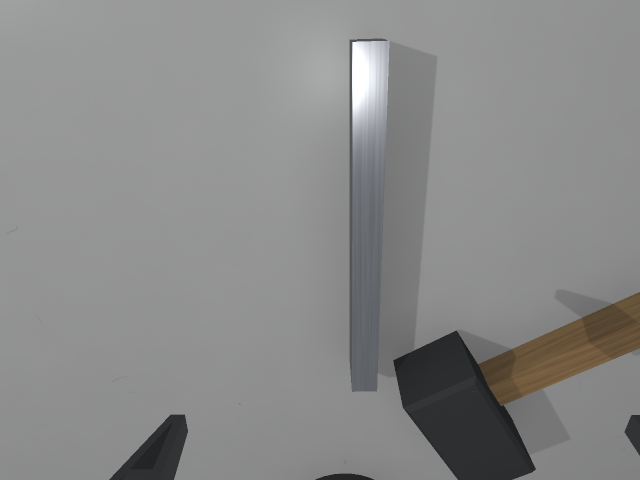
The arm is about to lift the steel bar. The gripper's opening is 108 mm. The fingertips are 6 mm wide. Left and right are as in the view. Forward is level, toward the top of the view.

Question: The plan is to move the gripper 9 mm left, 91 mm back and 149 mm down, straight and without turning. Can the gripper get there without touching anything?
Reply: Yes.
